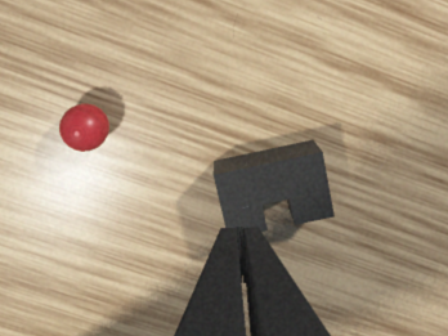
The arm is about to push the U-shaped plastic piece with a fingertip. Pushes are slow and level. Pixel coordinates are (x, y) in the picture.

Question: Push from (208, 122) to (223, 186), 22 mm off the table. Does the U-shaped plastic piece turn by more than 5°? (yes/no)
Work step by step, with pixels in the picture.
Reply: In the picture, it goes mostly down.
The center of mass is at (271, 185). Projected to the push's height, it's at (272, 189).
The push's line passes left of the center of mass.
Pushing down, left of the center of mass, turns it counterclockwise.
Answer: yes
